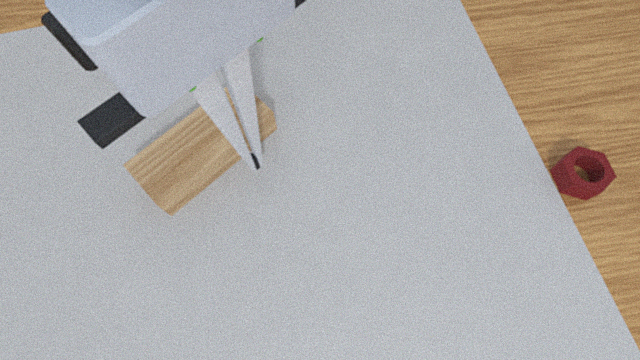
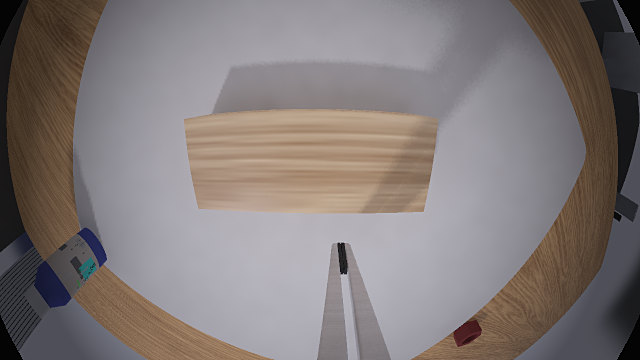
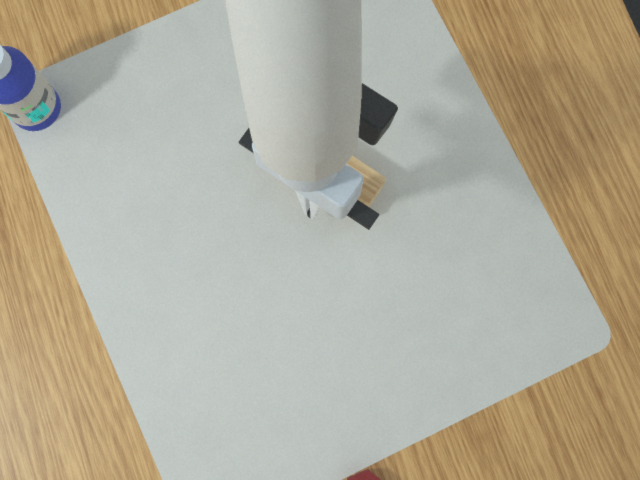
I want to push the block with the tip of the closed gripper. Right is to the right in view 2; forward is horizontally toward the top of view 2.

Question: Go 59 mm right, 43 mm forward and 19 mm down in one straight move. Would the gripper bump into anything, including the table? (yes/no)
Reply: yes
